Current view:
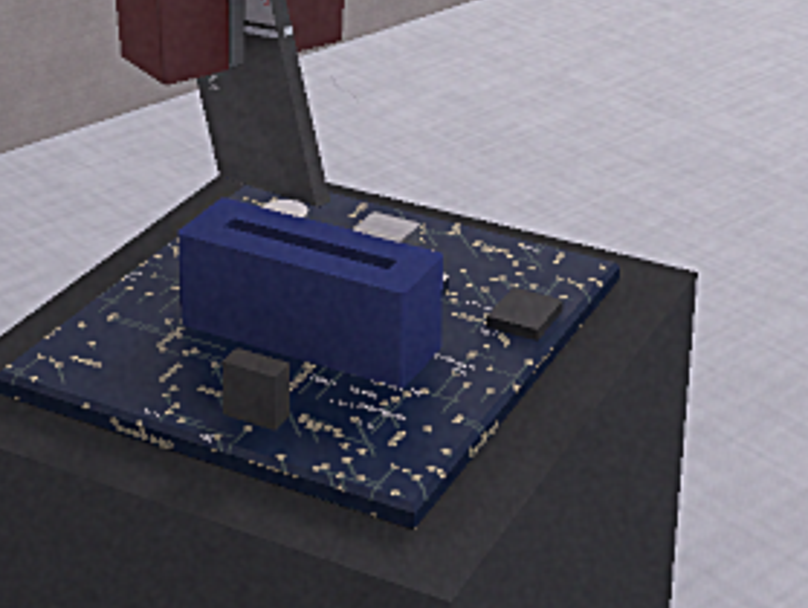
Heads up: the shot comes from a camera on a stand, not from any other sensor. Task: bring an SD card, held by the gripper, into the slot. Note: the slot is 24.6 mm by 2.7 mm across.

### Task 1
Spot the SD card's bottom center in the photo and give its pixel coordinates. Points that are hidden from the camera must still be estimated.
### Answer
[272, 189]
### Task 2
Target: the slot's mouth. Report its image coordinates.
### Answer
[309, 243]
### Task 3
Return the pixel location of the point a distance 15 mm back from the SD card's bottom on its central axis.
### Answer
[247, 77]
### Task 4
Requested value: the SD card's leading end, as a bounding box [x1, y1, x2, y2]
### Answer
[219, 171, 330, 208]
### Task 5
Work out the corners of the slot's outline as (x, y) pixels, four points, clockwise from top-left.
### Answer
[223, 226], [233, 218], [397, 260], [388, 269]
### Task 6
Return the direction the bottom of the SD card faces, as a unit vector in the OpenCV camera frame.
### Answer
[0.20, 0.95, 0.24]
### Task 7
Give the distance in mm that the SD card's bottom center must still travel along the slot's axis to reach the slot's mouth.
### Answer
9.9 mm
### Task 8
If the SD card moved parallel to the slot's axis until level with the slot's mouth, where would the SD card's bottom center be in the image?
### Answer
[273, 258]
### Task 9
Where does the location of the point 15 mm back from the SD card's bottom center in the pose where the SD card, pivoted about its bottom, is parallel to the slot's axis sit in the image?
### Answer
[271, 80]
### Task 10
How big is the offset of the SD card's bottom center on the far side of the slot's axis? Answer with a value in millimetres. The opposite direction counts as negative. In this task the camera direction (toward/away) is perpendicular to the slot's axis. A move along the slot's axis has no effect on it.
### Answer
-4.1
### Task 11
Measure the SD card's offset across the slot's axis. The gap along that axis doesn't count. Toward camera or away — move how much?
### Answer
4.1 mm away from the camera.
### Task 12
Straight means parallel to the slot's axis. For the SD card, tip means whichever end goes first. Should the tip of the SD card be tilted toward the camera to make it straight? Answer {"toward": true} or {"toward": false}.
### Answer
{"toward": false}
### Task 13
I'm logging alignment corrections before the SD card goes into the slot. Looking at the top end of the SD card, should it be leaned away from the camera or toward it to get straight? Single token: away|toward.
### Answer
toward
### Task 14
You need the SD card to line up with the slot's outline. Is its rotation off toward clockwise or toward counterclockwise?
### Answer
It's off toward clockwise.
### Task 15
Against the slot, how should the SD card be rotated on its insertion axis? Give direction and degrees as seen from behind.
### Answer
Anticlockwise 27°
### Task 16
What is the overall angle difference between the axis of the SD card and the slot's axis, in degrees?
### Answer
14 degrees
